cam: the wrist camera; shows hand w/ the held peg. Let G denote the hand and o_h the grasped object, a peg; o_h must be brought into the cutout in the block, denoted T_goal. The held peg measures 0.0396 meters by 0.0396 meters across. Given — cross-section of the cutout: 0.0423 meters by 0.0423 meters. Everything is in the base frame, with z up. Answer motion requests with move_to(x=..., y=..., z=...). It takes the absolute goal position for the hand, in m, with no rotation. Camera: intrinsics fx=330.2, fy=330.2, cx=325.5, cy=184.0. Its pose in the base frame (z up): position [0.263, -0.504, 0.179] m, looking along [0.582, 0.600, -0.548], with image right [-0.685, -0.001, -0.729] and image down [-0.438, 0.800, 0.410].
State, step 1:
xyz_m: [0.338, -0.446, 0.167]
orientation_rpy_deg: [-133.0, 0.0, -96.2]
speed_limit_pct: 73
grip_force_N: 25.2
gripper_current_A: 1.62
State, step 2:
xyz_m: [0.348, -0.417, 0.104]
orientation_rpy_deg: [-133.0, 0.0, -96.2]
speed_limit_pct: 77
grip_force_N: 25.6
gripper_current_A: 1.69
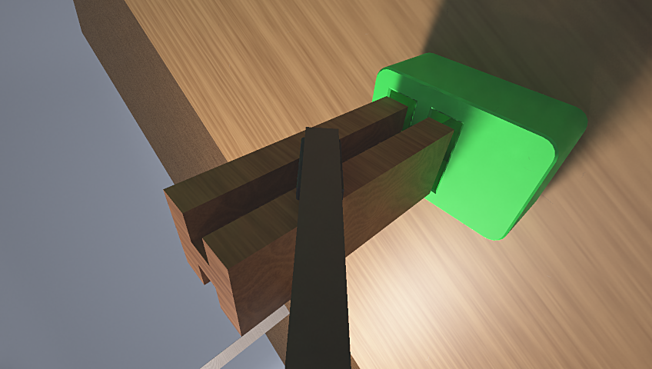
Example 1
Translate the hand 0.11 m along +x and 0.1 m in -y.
move_to(x=0.458, y=-0.517, z=0.104)
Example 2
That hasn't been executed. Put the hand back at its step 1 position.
move_to(x=0.338, y=-0.446, z=0.167)
